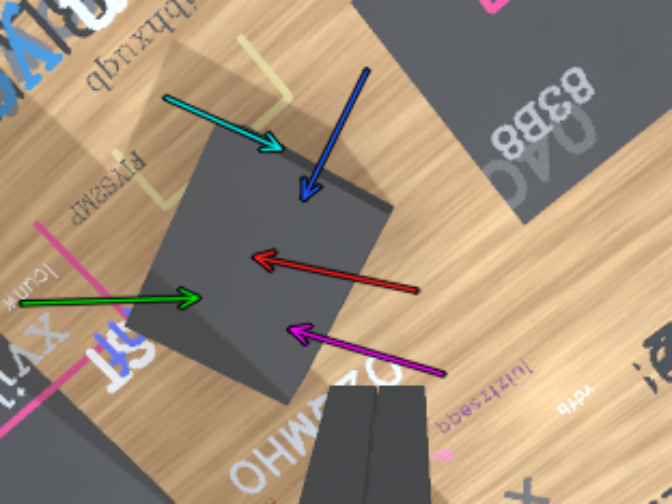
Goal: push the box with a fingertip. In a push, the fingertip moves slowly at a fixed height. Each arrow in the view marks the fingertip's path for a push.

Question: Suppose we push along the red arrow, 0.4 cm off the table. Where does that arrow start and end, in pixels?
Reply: From (416, 290) to (255, 257)

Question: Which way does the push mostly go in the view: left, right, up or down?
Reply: left

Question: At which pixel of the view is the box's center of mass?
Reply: (266, 263)

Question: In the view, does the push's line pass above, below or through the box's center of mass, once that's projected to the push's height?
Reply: Through it

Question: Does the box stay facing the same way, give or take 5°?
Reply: Yes.
